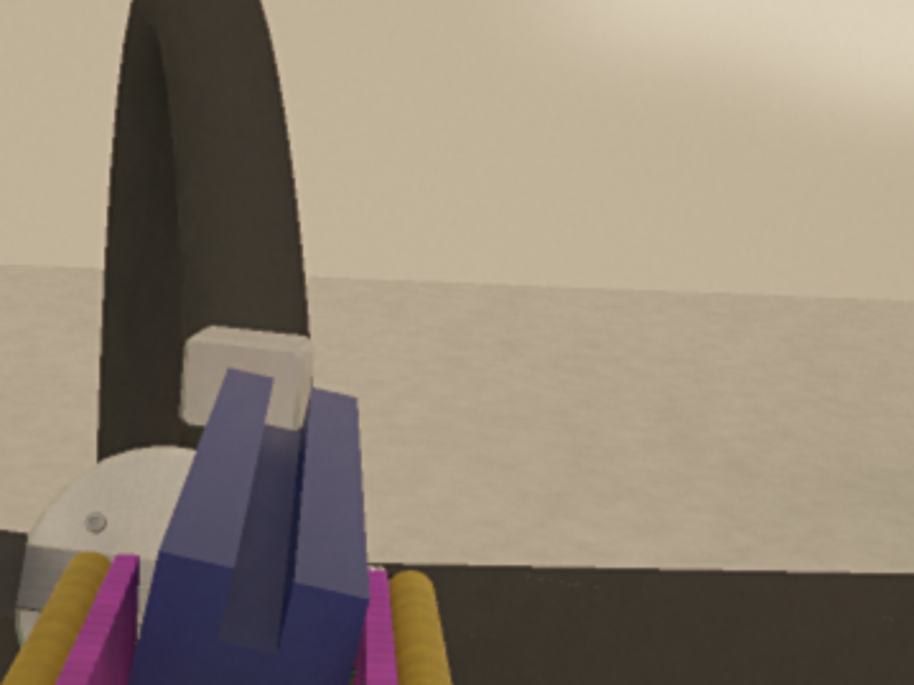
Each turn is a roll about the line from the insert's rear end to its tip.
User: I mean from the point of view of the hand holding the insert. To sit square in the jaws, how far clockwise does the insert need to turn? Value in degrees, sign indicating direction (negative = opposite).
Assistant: -10

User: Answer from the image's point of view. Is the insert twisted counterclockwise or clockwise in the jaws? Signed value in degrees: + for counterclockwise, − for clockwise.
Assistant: -10
